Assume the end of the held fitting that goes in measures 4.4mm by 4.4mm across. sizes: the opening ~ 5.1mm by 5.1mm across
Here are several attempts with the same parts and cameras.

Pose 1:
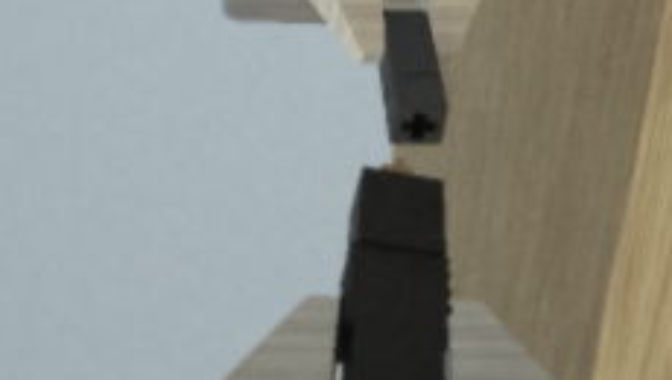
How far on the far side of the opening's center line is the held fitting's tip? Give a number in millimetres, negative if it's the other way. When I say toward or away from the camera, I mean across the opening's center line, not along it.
-3.4
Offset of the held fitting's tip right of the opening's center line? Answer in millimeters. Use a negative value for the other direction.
-4.0
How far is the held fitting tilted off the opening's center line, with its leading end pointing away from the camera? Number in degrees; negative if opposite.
6

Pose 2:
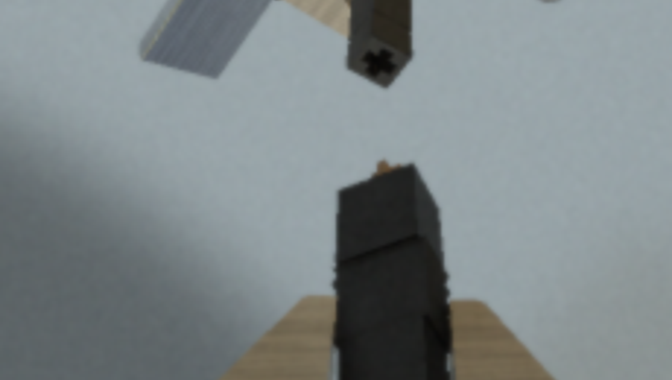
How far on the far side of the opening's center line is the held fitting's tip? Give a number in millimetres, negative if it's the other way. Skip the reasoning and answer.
0.8
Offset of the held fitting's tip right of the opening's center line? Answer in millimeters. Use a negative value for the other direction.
1.6
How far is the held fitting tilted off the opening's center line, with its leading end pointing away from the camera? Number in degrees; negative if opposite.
1

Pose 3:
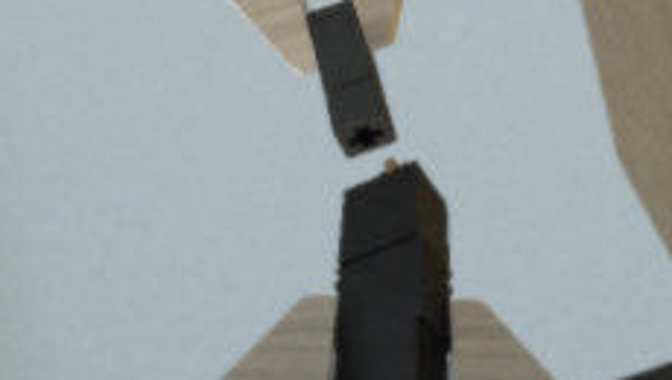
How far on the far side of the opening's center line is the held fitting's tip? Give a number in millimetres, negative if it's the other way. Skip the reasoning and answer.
-2.0
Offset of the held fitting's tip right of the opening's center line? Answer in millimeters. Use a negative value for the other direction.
2.9
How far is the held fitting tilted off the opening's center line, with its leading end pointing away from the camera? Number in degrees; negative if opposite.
16

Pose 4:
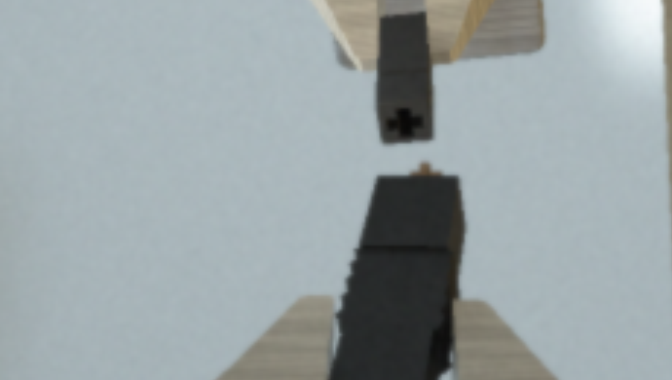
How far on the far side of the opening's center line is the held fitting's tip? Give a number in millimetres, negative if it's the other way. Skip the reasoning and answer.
-0.3
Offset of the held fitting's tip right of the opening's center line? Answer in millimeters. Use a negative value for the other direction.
3.1
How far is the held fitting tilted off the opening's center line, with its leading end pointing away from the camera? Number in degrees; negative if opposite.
1

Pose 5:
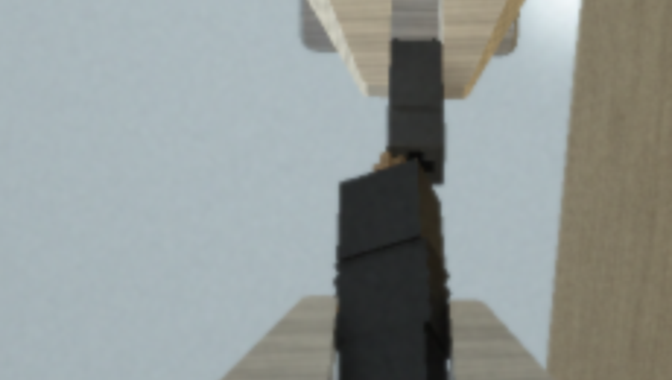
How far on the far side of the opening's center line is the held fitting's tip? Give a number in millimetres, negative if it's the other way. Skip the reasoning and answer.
-0.8
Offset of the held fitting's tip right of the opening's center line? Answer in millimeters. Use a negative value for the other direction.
-3.4
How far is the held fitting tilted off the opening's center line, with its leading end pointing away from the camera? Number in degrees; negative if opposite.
0

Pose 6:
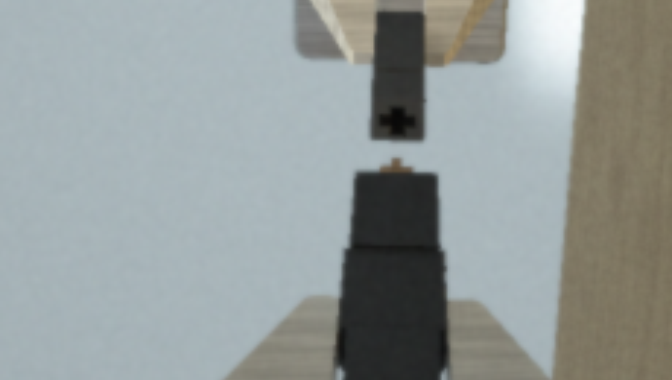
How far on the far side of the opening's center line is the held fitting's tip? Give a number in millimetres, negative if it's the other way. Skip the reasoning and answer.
0.0
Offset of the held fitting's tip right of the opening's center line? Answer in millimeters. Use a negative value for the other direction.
0.0
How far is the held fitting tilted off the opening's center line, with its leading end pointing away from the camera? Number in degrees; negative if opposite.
0

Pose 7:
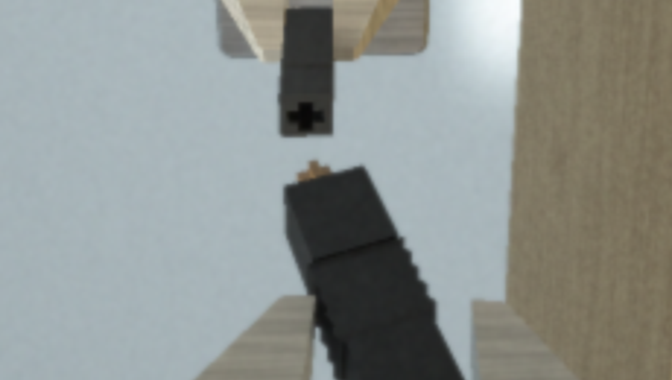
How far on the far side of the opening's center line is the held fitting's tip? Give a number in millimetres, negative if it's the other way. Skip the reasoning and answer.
-1.1
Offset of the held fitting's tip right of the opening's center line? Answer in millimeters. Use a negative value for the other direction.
1.2
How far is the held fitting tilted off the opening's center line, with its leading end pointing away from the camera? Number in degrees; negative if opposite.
-1

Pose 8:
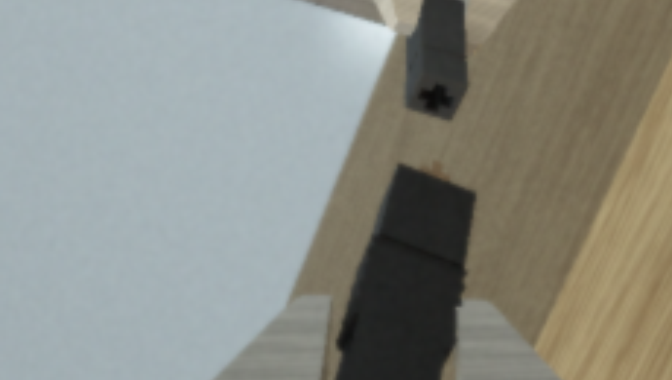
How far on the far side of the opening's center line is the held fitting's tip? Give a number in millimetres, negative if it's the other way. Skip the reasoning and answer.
-4.2
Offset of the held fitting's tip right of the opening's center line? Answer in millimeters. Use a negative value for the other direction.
-0.5
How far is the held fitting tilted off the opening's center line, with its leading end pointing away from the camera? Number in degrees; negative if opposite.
4
